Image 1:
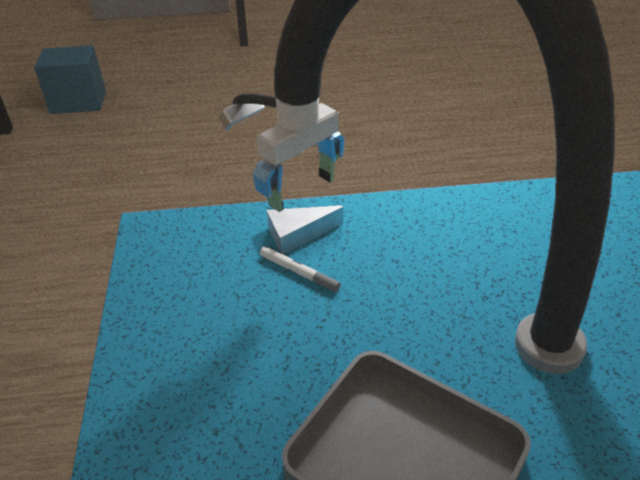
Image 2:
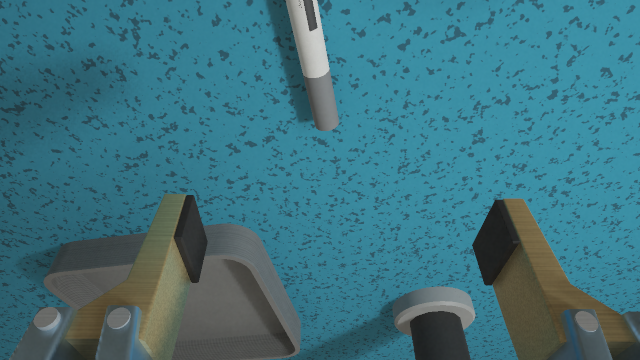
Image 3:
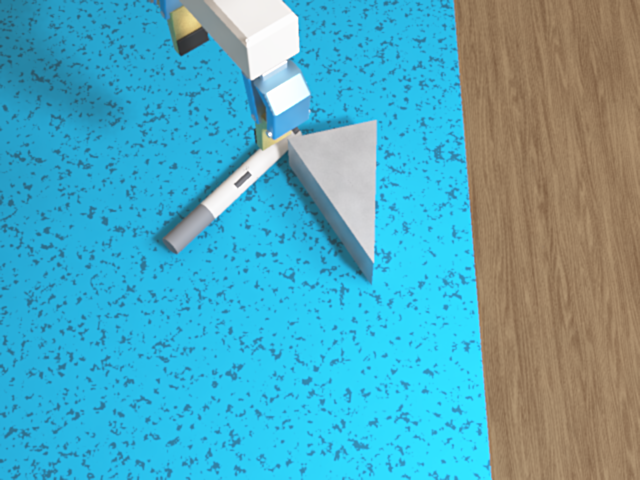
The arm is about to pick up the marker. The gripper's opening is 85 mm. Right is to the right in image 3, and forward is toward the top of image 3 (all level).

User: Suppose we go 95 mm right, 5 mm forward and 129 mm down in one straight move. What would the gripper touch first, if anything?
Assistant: The triangular solid steel block
